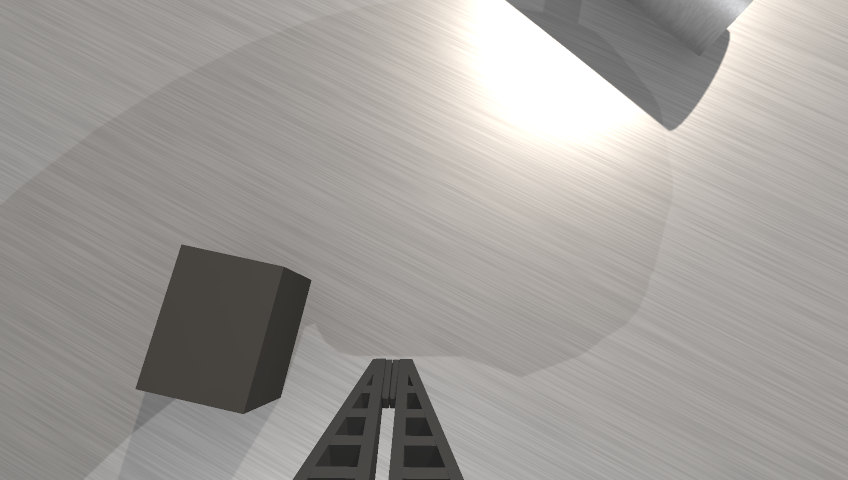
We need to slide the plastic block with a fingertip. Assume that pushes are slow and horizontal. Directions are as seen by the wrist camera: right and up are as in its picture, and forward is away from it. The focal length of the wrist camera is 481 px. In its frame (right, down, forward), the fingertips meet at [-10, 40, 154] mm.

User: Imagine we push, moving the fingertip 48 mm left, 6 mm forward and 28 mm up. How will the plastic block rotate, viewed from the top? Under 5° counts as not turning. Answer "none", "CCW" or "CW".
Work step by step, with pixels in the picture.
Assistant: The push goes from [392, 364] to [248, 275].
In the picture, it goes mostly left.
The center of mass is at [235, 327]. Projected to the push's height, it's at [225, 326].
The push's line passes above the center of mass.
Pushing left, above the center of mass, turns it counterclockwise.
Answer: CCW

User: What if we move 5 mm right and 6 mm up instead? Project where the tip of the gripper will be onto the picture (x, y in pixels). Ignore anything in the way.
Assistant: [409, 346]

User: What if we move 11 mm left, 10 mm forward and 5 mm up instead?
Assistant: [361, 342]
